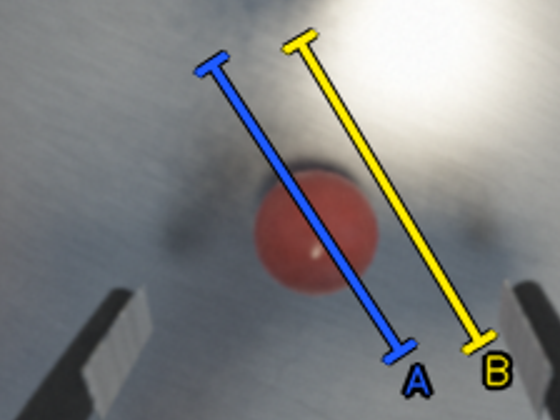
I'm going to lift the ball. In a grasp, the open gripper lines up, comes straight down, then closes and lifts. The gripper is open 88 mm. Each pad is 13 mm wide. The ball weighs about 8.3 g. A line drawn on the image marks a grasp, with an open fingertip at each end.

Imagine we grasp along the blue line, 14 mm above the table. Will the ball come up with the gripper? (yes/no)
yes
